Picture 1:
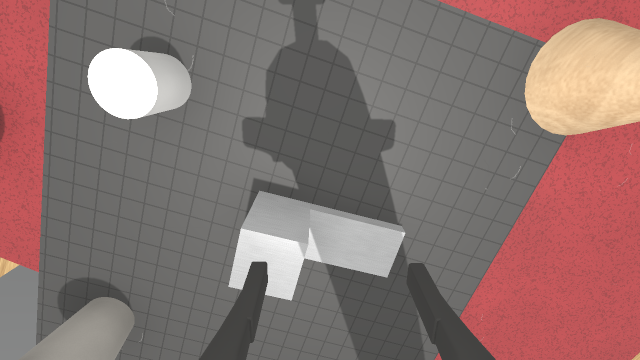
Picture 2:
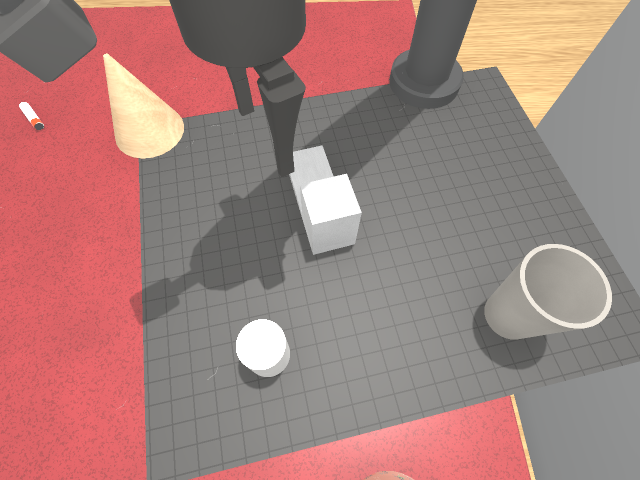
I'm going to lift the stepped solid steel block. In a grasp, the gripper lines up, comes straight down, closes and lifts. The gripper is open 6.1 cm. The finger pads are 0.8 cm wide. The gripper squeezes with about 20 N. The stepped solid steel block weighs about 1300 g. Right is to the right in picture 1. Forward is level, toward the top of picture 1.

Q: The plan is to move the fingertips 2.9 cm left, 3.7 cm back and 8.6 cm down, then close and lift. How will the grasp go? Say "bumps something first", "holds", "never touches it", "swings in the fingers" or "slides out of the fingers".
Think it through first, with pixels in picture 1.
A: Open fingertips: (249, 243) and (332, 244)
Their height above the table: 3.5 cm
Way in: a finger hits the stepped solid steel block at (239, 273).
Answer: bumps something first
